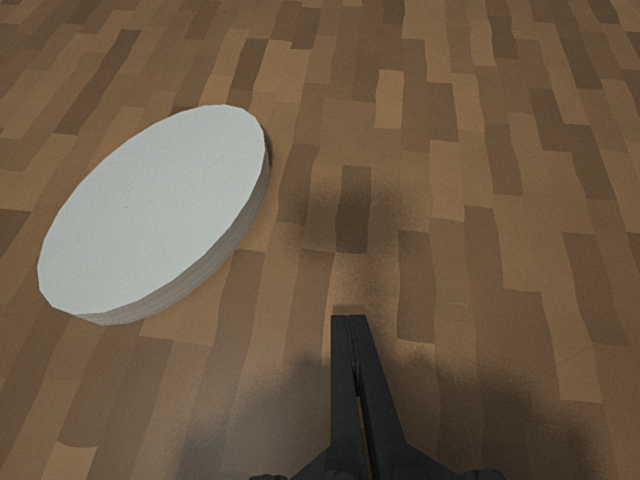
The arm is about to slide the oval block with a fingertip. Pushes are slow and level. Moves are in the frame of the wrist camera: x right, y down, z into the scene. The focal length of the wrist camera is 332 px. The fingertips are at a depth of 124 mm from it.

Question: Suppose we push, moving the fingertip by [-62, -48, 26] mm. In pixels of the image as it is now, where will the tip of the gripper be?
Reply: [206, 207]

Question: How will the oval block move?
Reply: It slides, and turns counterclockwise by about 10° (seen from above).

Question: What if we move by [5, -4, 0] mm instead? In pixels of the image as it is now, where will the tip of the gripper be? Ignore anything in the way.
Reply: [361, 320]

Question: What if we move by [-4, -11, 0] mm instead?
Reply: [336, 300]
